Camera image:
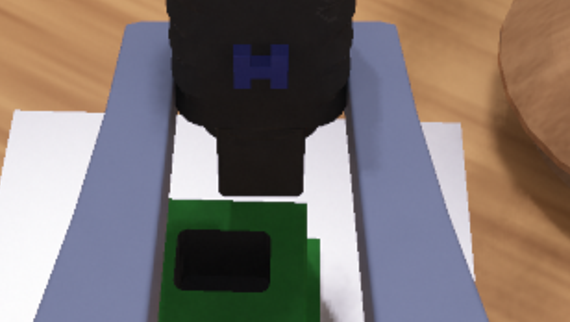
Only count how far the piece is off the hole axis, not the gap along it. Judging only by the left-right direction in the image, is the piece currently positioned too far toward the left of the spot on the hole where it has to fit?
No
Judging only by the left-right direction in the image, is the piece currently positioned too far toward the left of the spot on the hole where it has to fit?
No
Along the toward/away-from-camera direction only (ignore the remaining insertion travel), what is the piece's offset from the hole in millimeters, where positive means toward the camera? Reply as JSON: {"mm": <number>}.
{"mm": -8}
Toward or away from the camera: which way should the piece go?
Toward the camera
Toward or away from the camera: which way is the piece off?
Away from the camera
